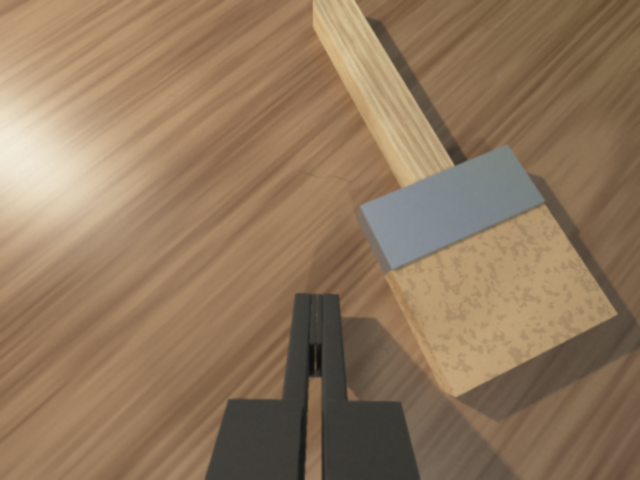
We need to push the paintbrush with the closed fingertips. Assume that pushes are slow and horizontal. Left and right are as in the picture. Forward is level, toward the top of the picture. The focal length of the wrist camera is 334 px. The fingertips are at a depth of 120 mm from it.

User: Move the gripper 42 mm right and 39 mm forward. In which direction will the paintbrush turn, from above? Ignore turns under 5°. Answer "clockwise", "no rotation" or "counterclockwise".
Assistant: no rotation
